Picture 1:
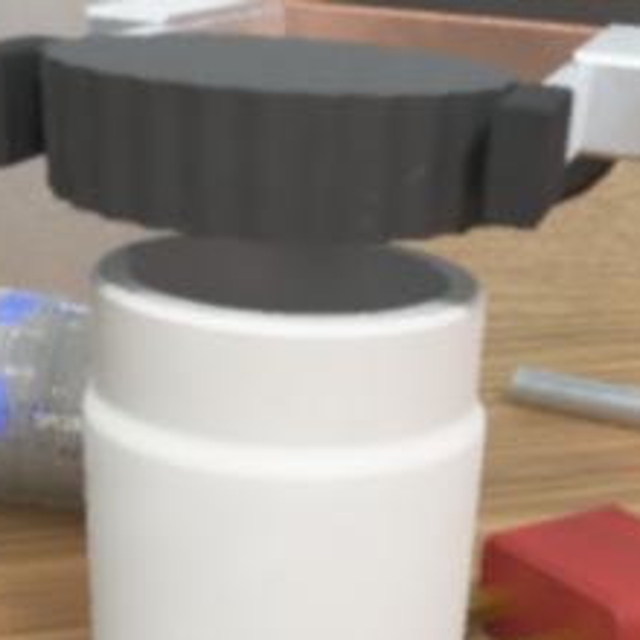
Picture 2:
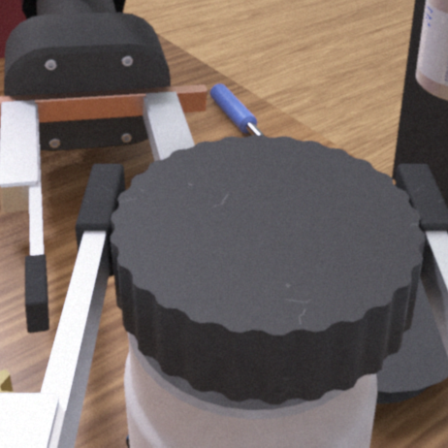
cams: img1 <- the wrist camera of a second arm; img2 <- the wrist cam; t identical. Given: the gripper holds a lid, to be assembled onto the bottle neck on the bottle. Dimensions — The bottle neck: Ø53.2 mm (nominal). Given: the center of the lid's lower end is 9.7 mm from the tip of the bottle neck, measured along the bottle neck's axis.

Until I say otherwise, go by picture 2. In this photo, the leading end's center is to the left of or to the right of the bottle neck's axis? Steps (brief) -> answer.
Leading end at (263, 278), bottle neck at (251, 306)
Gap along the axis ≈ 9.7 mm
Pushed straight on, it lands at (262, 313)
Its miss has a component of 11.2 px to the right
Scale that way ≈ 4.7 px/mm
Offset = 11.2 / 4.7 = 2.4 mm
Answer: right

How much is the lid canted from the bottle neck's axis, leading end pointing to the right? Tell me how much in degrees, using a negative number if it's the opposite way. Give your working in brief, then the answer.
Leading end at (263, 278)
10 mm back along its center line: (265, 239)
If it were straight, that would be at (265, 240)
The difference has a component of 0.0 px to the left
At about 5.03 px/mm, that's 0.0 / 5.03 = 0.0 mm
Its top leans asin(0.0 / 10) = 0° that way
Answer: 0

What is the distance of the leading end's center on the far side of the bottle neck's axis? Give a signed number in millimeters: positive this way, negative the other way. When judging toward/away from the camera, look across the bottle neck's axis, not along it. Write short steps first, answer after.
Picture 2: leading end at (263, 278), bottle neck at (251, 306)
Picture 1: leading end at (280, 191), bottle neck at (290, 271)
Let g be the gap along the axis, d the offset away from picture 2's camera, and s the offset to the right in picture 2
s ≈ 2.4 mm
In picture 2 it looks 5.6 mm out along the axis: 0.71 g + 0.71 d - 0.01 s = 5.6
In picture 1 it looks 10.1 mm out along the axis: 0.97 g - 0.22 d + 0.08 s = 10.1
Solving: g = 9.8 mm, d = -1.9 mm
Answer: -1.9

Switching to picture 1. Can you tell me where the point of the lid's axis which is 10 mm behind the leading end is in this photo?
(282, 110)

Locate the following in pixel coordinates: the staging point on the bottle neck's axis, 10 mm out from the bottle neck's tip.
(292, 194)

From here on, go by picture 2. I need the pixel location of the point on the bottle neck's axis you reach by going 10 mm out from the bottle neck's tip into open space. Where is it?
(252, 270)

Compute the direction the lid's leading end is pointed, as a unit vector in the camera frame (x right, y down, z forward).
[0.00, 0.89, 0.45]

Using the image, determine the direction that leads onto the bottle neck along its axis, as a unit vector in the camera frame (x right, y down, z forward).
[0.00, 0.89, 0.45]

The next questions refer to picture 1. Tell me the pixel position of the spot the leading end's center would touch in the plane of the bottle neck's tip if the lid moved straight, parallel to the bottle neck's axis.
(278, 266)

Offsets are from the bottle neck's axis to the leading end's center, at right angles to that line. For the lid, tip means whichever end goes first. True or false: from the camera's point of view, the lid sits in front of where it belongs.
False

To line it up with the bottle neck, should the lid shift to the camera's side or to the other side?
the camera's side
